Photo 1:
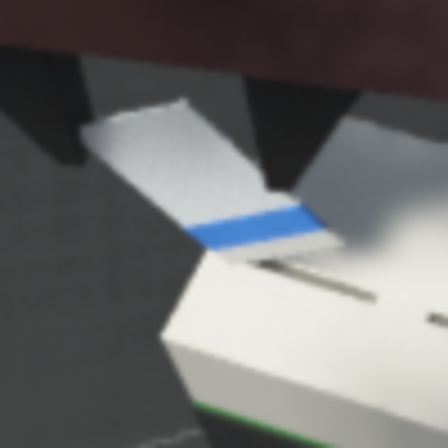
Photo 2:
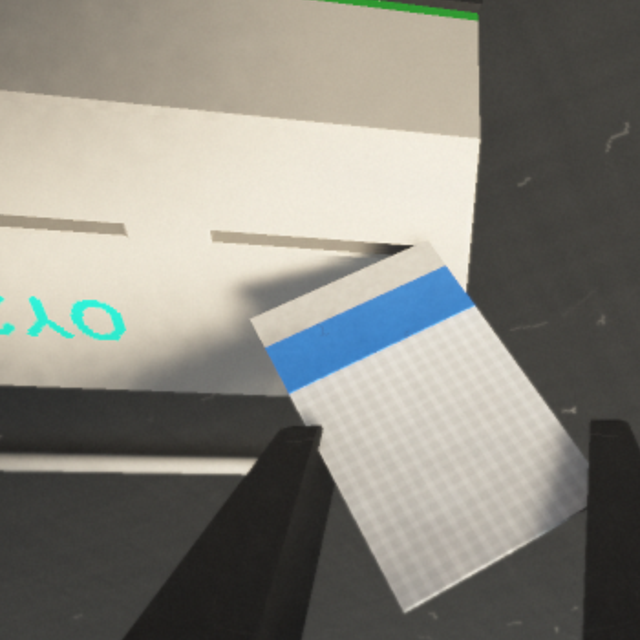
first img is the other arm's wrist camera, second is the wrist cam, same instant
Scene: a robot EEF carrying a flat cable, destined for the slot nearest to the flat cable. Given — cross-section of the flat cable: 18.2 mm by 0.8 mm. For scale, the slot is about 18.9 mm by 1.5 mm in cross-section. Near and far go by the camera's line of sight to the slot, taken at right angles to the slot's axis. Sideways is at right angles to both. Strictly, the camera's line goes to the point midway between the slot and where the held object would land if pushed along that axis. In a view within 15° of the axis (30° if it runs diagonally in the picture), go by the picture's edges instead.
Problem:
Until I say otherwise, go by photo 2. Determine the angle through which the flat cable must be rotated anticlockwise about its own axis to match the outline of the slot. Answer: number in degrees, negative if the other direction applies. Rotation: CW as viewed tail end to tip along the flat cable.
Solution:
-14

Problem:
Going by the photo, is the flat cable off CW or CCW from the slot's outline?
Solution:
It's off 14° CCW.

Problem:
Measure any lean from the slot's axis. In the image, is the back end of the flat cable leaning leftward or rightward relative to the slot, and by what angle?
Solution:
Rightward, 26°

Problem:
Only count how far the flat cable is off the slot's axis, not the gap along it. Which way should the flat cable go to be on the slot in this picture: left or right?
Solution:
left

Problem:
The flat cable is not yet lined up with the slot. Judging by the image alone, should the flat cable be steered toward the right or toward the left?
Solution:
Toward the left

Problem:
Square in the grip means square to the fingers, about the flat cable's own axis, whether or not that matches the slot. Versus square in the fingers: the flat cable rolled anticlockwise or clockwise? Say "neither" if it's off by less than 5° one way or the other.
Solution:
neither
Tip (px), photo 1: (286, 253)
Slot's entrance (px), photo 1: (310, 277)
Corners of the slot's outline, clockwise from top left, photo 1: (248, 251), (378, 293), (373, 303), (243, 261)
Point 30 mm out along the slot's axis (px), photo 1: (270, 165)
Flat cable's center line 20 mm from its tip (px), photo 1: (193, 173)
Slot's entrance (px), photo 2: (314, 245)
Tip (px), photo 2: (342, 281)
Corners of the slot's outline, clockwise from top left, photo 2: (209, 232), (413, 247), (413, 258), (211, 244)
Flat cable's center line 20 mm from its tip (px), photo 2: (434, 428)
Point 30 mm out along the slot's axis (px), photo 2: (275, 509)
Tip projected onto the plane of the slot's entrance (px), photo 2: (346, 251)
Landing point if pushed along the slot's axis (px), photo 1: (291, 268)

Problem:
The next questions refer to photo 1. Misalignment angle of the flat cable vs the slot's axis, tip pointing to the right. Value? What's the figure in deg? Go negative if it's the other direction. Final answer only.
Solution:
21

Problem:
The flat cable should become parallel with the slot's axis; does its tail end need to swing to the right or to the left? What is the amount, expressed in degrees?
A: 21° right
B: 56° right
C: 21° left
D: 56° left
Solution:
A
